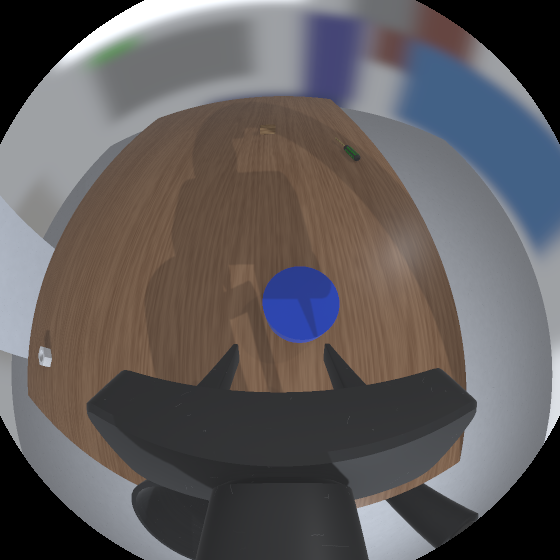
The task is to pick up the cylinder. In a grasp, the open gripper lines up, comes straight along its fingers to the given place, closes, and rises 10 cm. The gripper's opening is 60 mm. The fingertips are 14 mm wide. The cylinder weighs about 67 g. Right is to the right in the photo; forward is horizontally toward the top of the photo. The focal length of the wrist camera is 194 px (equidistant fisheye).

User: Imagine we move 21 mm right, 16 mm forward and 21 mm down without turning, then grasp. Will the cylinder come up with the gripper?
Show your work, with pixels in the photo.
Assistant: Open fingertips: (270, 335) and (341, 333)
Their height above the table: 15 mm
Way in: clear.
The fingers overlap it by 9 mm from their tips.
They meet a corner or a slope.
That's too steep for friction to hold.
Answer: No.

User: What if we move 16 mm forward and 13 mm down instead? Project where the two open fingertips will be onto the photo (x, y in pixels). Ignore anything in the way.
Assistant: (243, 332) and (319, 332)

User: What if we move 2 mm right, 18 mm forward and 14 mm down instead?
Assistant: (245, 331) and (321, 330)

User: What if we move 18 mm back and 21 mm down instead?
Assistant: (243, 375) and (319, 375)

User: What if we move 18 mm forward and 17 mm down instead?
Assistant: (244, 330) and (318, 330)

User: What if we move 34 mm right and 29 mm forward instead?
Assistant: (287, 313) and (363, 310)

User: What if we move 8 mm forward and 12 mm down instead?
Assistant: (242, 343) and (320, 342)

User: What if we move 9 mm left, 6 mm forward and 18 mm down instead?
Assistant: (233, 345) and (308, 346)
